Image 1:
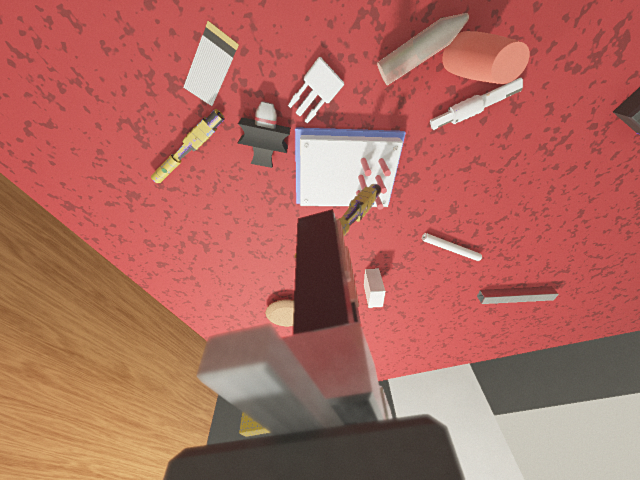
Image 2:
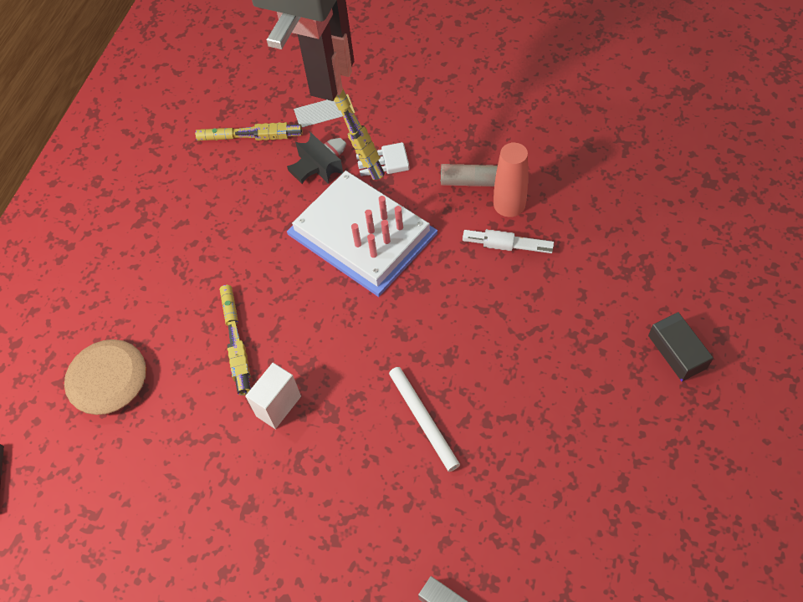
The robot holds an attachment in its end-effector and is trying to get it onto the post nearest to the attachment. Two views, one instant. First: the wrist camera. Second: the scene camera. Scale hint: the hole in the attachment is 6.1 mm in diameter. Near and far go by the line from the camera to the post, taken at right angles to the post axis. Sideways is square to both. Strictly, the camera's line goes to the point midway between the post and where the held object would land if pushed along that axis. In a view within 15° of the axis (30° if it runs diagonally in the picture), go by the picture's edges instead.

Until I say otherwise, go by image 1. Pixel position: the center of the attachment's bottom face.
(374, 189)

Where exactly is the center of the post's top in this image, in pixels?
(368, 173)

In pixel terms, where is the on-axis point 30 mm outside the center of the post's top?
(375, 190)

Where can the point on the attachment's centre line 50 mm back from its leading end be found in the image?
(348, 218)

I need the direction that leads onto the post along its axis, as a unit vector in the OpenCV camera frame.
[-0.04, -0.63, 0.77]

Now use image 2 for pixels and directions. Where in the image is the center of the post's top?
(381, 198)

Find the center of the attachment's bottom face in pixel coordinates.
(378, 176)

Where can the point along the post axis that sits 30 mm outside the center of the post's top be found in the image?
(378, 174)

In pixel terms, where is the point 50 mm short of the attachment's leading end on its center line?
(350, 119)

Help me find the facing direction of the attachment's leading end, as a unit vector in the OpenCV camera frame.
[0.39, 0.74, 0.54]

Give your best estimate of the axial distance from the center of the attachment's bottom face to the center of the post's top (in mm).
28.3 mm

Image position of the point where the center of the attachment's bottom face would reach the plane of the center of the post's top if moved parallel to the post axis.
(381, 198)

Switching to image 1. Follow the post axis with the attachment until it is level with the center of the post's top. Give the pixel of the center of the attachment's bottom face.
(368, 173)

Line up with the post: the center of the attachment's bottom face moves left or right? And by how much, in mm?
Right, 0.2 mm

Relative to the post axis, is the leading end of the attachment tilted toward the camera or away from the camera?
Away

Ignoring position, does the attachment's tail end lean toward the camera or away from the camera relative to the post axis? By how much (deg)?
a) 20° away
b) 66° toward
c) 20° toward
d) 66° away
c

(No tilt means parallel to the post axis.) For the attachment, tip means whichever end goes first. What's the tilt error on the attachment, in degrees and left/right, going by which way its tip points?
24° right

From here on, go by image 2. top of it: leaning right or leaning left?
left

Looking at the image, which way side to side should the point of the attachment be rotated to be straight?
Left
